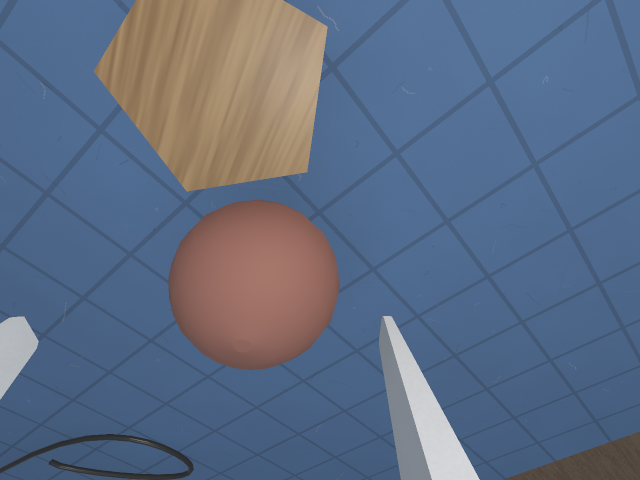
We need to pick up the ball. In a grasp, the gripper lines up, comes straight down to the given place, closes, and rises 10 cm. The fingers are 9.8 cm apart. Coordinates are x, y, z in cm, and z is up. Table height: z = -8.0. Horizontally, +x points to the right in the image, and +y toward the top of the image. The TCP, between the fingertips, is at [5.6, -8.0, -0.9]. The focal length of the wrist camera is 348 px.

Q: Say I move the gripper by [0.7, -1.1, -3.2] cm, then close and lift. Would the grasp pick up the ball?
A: Yes.
